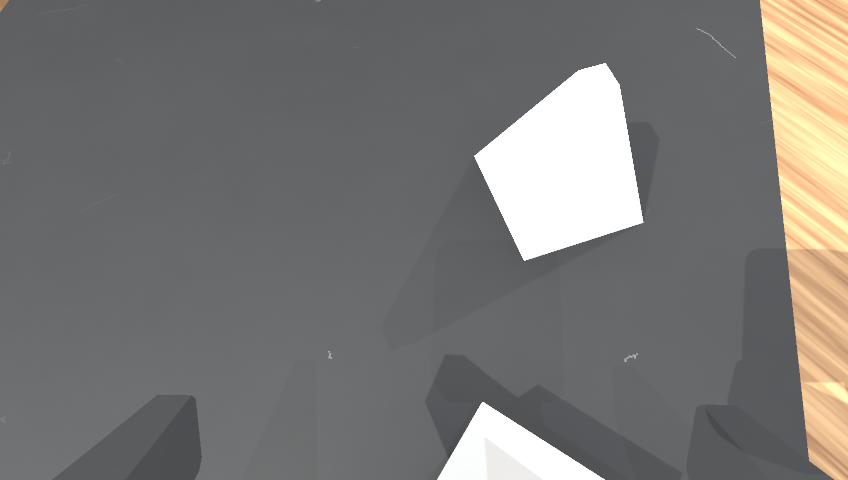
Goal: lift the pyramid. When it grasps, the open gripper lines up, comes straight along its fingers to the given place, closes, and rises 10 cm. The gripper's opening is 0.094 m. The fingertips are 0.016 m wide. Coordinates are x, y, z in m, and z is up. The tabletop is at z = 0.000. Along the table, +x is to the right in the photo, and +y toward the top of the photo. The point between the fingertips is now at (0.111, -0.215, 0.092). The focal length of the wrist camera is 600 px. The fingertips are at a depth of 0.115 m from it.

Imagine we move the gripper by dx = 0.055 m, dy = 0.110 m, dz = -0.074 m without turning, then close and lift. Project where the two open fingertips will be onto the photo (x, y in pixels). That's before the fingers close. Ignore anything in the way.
(451, 172) and (694, 177)

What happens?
It's held firmly, and lifts cleanly.

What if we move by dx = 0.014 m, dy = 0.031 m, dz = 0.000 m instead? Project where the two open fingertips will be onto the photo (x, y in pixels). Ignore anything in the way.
(290, 277) and (726, 285)

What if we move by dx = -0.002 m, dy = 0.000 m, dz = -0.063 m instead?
(263, 469) and (594, 475)

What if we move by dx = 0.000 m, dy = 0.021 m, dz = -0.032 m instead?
(253, 365) and (622, 372)

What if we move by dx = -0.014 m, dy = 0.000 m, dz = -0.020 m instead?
(166, 445) and (593, 452)

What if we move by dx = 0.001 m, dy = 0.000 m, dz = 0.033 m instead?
(131, 383) and (793, 395)
